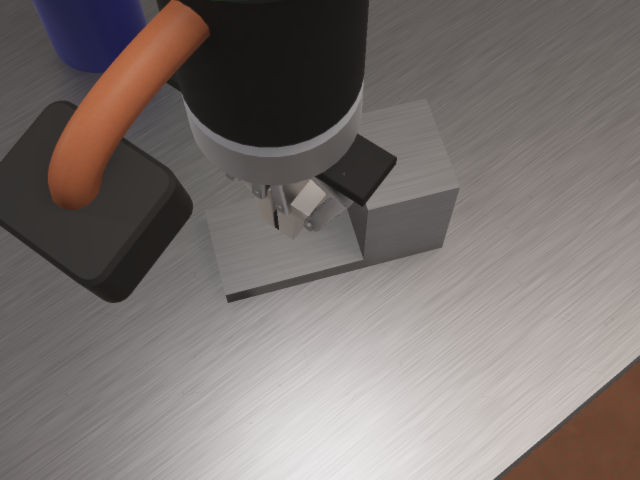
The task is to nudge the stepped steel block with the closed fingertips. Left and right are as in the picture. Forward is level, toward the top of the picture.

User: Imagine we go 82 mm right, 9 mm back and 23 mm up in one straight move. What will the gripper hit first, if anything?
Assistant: Nothing
